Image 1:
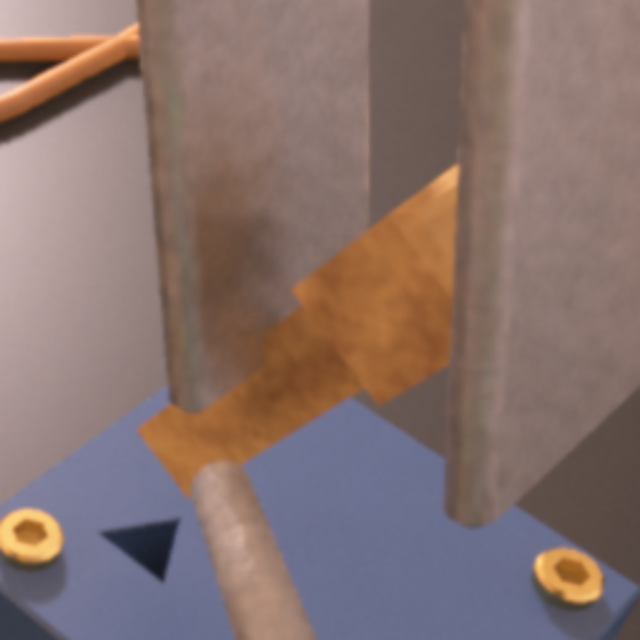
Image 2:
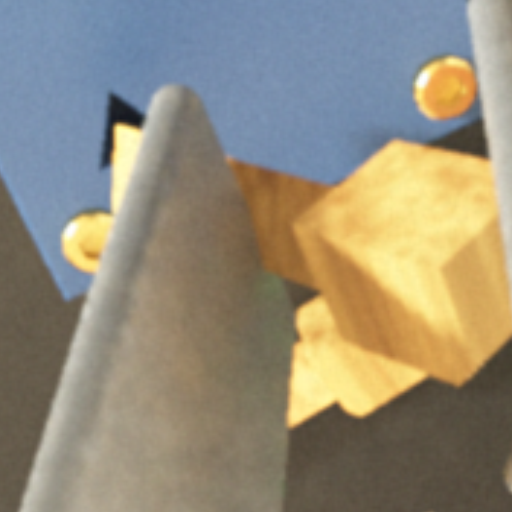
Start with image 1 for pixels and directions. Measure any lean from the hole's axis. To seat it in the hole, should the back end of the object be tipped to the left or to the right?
left
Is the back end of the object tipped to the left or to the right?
right
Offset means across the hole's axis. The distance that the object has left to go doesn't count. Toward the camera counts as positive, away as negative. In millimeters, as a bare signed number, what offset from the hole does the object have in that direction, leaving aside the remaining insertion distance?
-1
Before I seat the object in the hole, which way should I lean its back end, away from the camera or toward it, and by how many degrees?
Away from the camera, by 17 degrees.
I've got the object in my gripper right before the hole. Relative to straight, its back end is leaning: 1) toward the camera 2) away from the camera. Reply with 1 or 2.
1
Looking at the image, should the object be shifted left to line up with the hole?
Yes
